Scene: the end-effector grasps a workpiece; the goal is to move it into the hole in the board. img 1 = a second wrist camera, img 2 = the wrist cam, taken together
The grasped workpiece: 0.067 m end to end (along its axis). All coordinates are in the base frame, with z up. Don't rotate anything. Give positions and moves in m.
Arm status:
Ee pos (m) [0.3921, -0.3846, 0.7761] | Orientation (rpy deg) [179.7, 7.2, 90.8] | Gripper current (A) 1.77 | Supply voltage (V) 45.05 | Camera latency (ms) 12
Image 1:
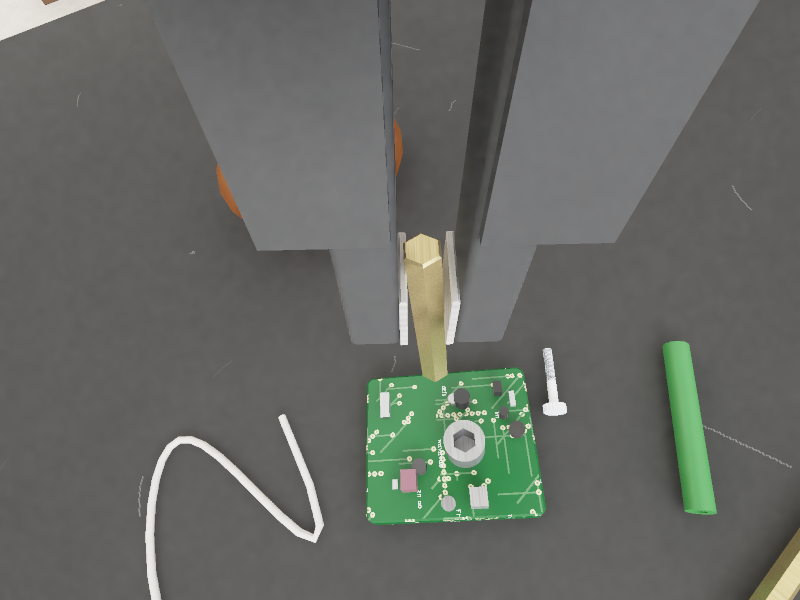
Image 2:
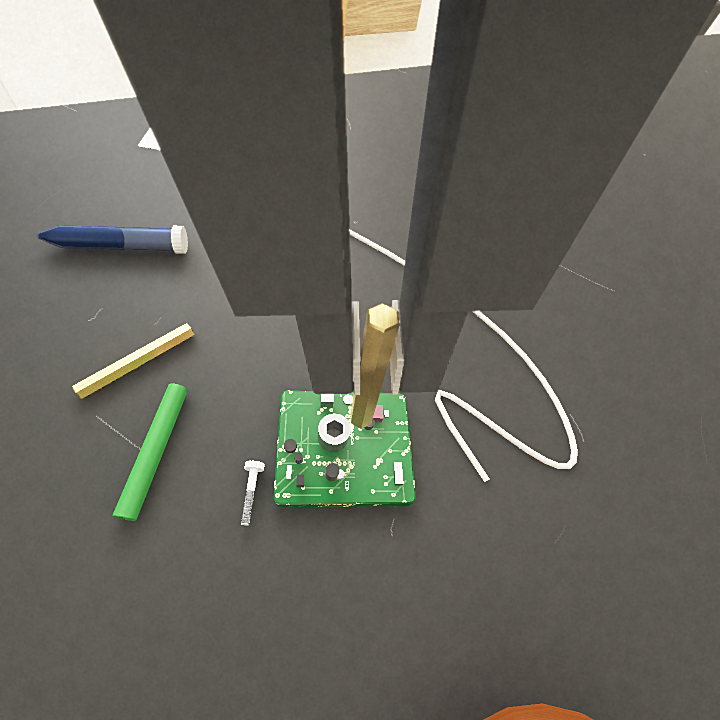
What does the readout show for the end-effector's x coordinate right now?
0.3921
